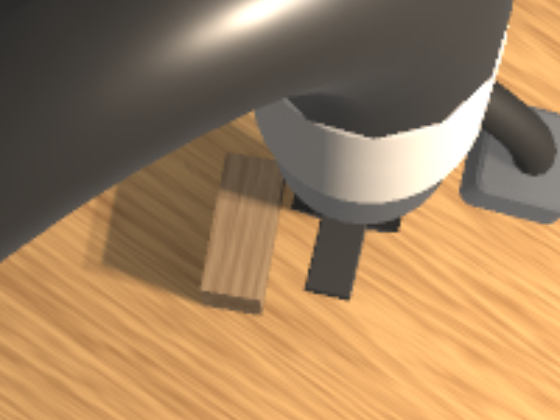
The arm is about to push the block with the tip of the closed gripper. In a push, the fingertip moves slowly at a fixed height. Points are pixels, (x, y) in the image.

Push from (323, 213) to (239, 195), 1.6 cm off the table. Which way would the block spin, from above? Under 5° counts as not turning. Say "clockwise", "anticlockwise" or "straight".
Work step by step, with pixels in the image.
In the image, it goes mostly left.
The center of mass is at (243, 234).
The push's line passes above the center of mass.
Pushing left, above the center of mass, turns it counterclockwise.
Answer: anticlockwise
